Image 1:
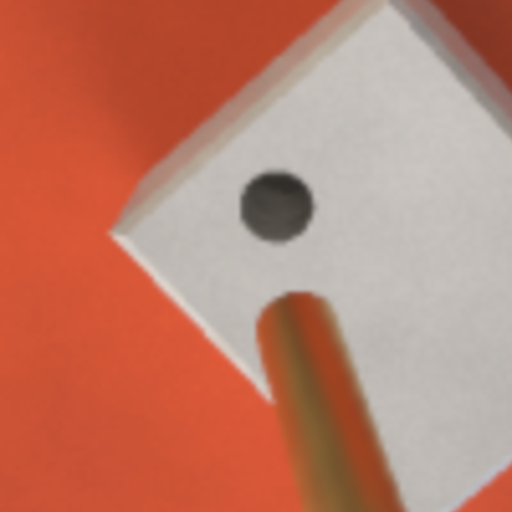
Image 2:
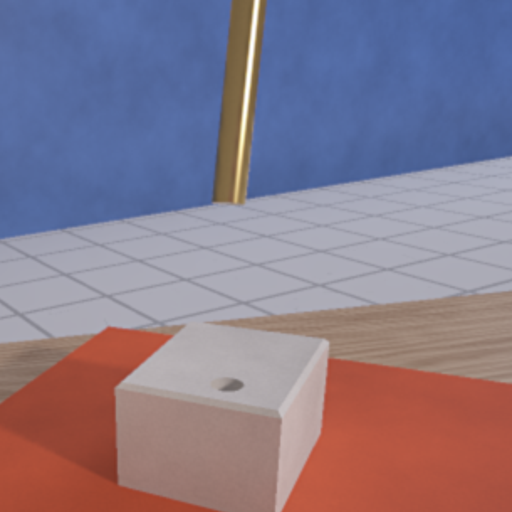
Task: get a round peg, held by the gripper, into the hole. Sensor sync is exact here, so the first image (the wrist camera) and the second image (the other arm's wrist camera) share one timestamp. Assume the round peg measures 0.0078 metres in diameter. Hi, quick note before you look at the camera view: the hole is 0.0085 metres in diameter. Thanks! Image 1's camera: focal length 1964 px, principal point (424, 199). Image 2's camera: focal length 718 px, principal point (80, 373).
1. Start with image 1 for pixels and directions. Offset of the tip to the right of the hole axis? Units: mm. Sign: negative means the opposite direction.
5

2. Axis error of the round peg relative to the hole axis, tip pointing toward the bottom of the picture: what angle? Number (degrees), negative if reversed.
-11

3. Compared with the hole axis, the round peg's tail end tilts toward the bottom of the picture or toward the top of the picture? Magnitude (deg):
Down, 11 degrees

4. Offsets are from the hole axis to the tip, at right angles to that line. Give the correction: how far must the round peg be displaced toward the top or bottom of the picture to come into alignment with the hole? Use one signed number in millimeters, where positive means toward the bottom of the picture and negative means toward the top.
-1 mm

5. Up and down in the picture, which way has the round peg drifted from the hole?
Down
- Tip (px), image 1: (297, 329)
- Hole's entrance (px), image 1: (276, 206)
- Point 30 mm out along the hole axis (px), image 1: (258, 275)
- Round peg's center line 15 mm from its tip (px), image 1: (322, 411)
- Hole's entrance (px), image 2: (226, 384)
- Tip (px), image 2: (228, 203)
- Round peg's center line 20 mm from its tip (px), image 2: (237, 113)
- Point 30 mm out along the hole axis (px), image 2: (231, 268)
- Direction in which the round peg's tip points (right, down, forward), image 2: [-0.07, 0.98, 0.17]
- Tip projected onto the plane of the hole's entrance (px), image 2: (222, 376)
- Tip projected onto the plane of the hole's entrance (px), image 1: (317, 217)

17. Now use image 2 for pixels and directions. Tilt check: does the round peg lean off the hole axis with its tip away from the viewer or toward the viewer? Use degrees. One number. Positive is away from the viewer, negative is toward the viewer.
-15

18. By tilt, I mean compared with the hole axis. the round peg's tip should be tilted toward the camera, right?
no
